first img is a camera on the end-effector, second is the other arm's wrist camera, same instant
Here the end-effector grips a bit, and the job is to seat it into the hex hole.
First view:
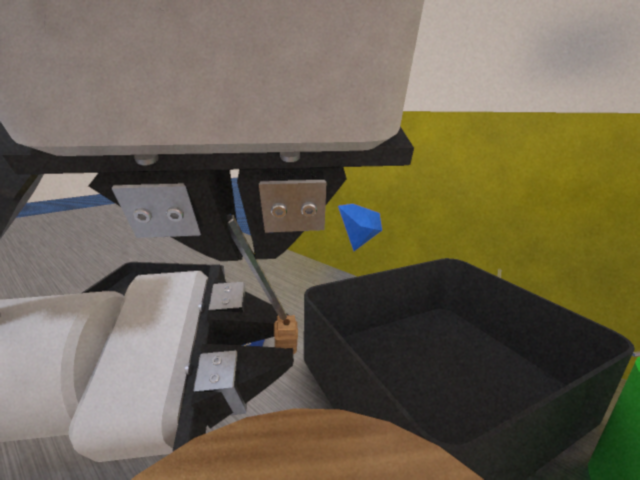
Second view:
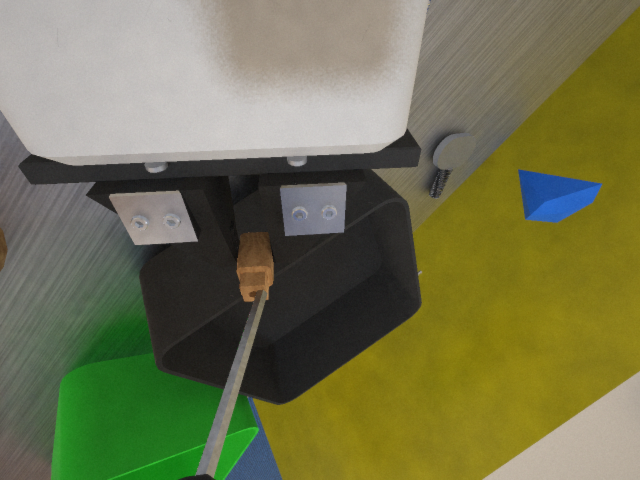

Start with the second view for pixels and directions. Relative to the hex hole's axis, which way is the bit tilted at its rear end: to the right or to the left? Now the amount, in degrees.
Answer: Left, 11 deg
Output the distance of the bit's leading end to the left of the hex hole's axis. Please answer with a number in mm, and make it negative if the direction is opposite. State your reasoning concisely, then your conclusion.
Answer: Leading end at (261, 293), hex hole at (254, 294)
Gap along the axis ≈ 0.6 mm
Pushed straight in, it lands at (262, 291)
Its miss has a component of 7.5 px to the right
Scale that way ≈ 3.09 px/mm
Offset = 7.5 / 3.09 = 2.4 mm
Answer: -2.4
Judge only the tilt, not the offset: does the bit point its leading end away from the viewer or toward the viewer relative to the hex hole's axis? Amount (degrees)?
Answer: Away, 12 deg
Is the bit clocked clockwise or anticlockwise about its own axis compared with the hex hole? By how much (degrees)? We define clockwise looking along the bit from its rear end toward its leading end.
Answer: Unclear from this view: somewhere between 42 deg clockwise and 12 deg clockwise. A closer look or another angle would help.
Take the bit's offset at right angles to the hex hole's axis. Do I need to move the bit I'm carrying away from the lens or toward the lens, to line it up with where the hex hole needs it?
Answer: I need to move it away from the lens.
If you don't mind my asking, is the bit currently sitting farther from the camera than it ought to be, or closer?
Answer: closer
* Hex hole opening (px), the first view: (286, 322)
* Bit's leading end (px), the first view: (283, 316)
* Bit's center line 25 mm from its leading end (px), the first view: (270, 294)
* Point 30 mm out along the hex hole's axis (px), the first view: (287, 284)
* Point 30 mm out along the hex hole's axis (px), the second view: (248, 389)
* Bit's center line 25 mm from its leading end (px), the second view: (241, 359)
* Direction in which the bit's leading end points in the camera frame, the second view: [0.05, -0.57, 0.82]
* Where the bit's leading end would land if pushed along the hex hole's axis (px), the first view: (283, 317)
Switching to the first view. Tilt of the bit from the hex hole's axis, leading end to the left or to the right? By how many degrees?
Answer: Right, 14 deg
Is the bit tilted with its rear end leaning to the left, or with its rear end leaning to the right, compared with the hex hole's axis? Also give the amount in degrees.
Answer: Left, 14 deg
